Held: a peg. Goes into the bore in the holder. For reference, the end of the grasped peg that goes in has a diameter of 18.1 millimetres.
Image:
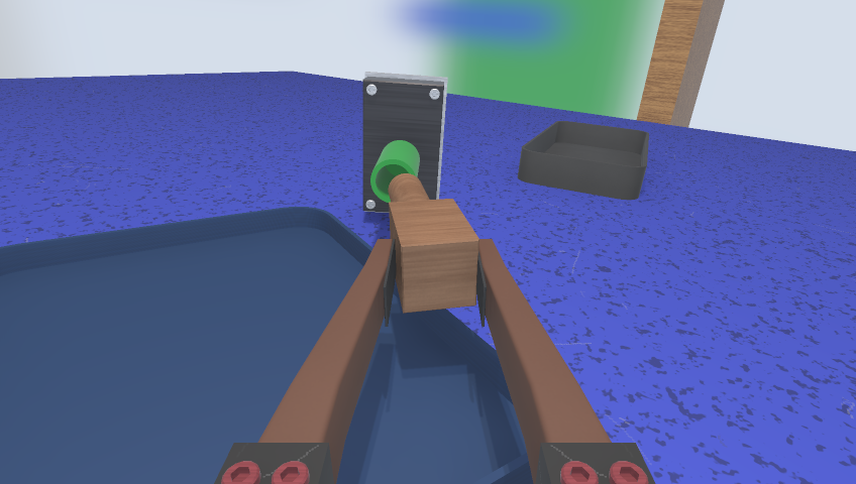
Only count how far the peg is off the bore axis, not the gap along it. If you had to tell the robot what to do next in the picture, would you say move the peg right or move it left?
I'd say move it left.
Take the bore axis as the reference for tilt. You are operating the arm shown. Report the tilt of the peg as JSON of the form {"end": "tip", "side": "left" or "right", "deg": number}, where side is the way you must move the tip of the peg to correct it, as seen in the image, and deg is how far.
{"end": "tip", "side": "right", "deg": 11}
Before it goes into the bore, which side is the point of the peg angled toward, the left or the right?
It's angled toward the left.
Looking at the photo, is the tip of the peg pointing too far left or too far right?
It's pointing too far left.
